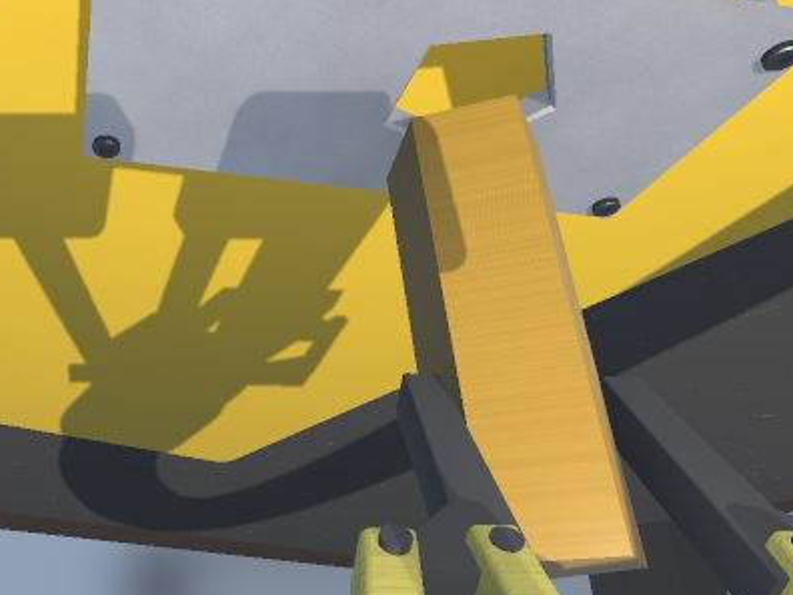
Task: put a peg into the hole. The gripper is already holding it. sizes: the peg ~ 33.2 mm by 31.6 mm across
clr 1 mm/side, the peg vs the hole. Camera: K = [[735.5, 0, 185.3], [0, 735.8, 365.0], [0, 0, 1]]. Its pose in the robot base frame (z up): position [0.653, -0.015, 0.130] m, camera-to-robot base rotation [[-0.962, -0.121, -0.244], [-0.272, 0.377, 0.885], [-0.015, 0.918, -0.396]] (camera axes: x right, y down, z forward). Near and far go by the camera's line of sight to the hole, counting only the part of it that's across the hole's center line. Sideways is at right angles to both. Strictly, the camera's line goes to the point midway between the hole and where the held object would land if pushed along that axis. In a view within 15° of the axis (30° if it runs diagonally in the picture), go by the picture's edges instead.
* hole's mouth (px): (473, 97)
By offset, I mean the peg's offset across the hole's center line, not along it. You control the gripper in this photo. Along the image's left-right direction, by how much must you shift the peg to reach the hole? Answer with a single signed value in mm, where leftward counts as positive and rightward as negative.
-4 mm
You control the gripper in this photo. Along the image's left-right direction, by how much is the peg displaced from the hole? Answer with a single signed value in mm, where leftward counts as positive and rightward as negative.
+4 mm
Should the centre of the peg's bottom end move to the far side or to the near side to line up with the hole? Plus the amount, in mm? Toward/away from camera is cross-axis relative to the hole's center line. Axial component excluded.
near side, 6 mm
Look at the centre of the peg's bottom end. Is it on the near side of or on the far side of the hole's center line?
far side
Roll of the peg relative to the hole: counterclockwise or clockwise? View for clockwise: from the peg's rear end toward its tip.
counterclockwise
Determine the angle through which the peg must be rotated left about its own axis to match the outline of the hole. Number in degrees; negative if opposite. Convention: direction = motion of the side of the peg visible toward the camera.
-9
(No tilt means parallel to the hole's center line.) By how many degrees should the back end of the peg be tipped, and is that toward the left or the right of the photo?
2°, toward the left.
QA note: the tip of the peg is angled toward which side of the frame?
Left
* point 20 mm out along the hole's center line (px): (486, 172)
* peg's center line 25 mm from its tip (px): (481, 244)
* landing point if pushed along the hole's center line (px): (456, 121)
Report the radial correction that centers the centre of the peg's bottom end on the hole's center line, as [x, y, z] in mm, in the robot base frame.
[0.9, -7.5, 0.0]
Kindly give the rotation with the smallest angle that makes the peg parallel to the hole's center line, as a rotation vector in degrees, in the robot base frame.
[0, 2, 0]
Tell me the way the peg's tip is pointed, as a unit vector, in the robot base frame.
[0.04, 0.00, -1.00]
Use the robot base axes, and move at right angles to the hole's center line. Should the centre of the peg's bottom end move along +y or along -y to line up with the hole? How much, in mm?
-y, 8 mm
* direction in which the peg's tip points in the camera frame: [-0.03, -0.92, 0.39]
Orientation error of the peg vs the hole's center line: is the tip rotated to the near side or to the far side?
near side
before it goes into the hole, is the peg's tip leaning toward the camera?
yes
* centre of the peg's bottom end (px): (461, 148)
